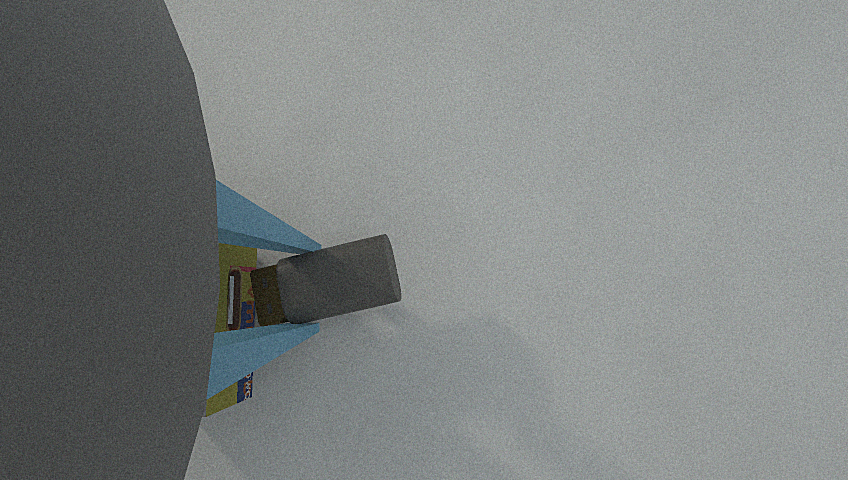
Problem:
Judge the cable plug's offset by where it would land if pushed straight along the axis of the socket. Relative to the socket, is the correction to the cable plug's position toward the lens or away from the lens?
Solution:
Toward the lens
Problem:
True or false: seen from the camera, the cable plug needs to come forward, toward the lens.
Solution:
True
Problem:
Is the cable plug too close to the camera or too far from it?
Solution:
Too far
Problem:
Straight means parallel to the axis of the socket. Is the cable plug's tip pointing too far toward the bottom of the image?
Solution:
Yes
